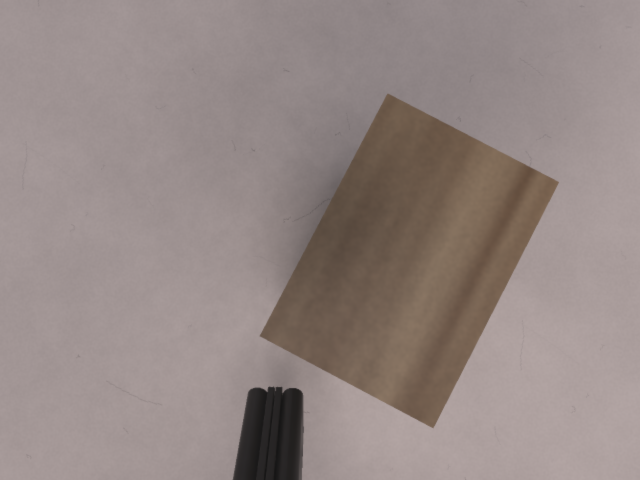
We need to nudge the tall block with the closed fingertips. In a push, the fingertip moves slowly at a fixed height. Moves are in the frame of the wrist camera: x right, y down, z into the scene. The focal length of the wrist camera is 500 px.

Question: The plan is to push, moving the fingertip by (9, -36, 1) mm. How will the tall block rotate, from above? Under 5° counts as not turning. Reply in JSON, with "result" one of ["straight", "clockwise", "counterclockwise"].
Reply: {"result": "clockwise"}
